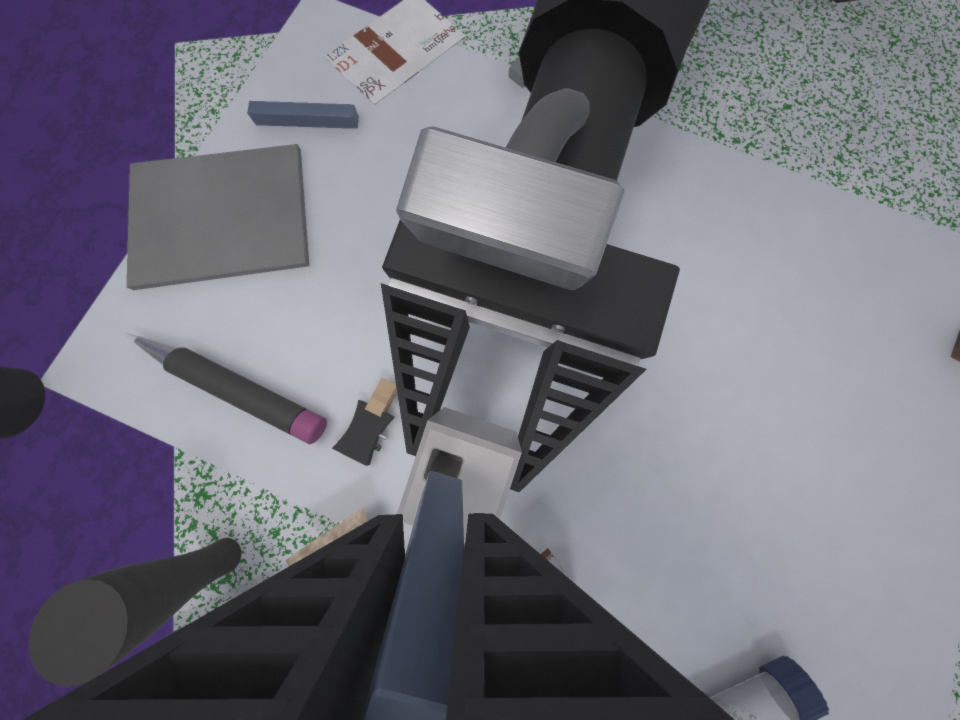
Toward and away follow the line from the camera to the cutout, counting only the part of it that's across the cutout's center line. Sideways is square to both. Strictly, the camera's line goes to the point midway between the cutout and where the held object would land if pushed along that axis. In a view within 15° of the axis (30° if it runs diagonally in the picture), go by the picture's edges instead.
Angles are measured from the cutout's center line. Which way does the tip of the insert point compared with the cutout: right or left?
Left
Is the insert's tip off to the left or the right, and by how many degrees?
The left, 6.2°
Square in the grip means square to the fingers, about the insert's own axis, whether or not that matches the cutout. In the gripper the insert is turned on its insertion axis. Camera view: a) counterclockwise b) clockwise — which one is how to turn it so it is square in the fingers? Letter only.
a
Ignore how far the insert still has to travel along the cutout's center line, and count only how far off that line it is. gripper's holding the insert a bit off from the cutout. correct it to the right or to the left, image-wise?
to the left
